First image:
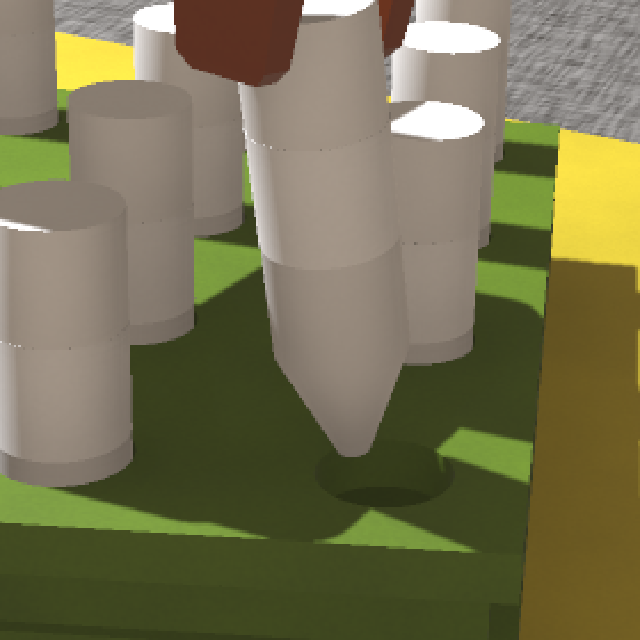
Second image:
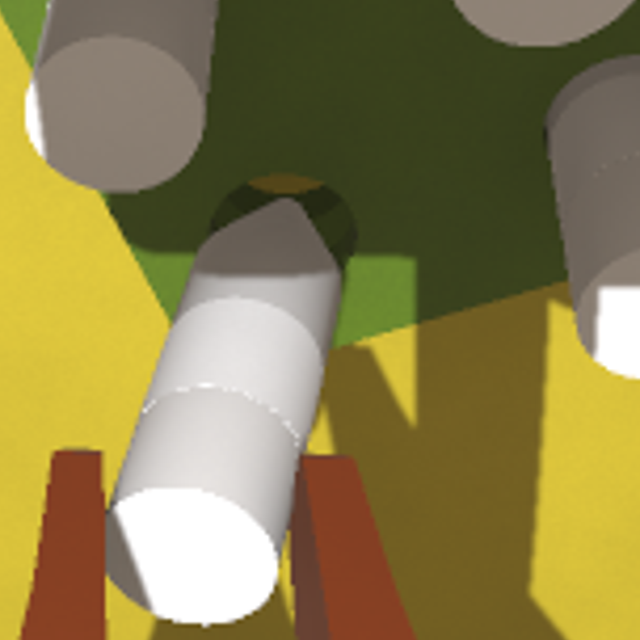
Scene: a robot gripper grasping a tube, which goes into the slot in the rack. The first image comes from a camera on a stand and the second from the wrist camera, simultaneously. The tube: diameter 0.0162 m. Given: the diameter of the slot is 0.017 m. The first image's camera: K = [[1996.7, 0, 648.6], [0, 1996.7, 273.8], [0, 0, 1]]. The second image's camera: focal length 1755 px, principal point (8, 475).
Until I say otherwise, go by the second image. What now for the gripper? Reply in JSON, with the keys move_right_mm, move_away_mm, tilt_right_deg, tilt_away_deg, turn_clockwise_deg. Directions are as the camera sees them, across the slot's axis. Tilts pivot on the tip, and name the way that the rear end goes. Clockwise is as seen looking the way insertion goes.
{"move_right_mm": -0.3, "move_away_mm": 4.6, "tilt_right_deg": 7, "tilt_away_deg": 3, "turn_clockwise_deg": 0}
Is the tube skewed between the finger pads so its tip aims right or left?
right
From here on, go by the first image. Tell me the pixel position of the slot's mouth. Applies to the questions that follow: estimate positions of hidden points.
(384, 472)
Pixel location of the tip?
(354, 448)
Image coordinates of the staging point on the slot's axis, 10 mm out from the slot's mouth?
(387, 399)
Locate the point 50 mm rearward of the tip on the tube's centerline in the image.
(311, 71)
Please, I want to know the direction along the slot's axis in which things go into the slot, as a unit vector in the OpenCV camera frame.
[-0.08, 0.92, 0.39]
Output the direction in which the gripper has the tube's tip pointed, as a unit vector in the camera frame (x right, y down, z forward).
[0.02, 0.88, 0.48]
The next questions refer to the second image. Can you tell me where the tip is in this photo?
(286, 213)
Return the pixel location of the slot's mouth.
(282, 236)
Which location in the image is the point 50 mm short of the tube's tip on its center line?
(204, 495)
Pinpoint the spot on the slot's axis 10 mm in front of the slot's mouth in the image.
(280, 289)
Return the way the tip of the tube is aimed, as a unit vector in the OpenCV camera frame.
[0.27, -0.63, 0.73]
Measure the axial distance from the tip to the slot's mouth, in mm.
2.0 mm
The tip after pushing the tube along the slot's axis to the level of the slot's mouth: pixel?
(286, 203)
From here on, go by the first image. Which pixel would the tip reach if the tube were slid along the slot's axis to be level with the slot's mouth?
(353, 462)
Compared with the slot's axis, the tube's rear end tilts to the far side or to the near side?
near side
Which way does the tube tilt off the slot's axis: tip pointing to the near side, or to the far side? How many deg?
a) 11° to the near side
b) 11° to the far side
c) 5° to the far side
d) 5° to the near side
c
